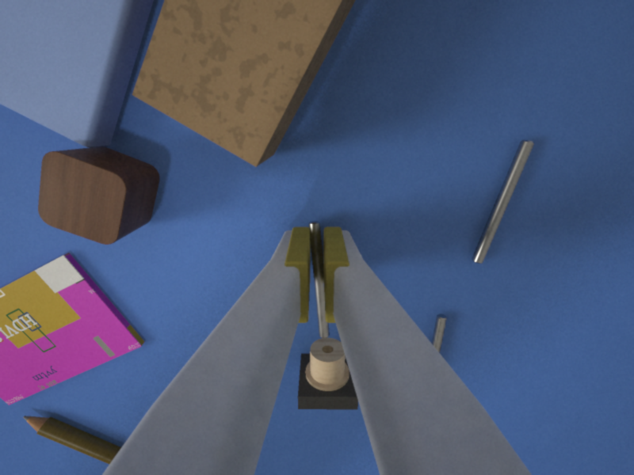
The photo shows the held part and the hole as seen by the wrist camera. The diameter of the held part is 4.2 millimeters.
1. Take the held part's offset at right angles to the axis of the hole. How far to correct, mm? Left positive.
-1 mm

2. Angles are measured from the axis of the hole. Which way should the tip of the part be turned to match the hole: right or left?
Left

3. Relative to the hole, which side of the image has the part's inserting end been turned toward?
Right

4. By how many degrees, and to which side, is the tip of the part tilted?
5° to the right

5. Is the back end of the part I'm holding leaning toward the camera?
No.

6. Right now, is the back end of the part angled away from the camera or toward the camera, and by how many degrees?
Away from the camera, 7 degrees

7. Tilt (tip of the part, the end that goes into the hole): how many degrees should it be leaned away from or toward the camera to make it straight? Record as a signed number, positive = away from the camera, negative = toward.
7°
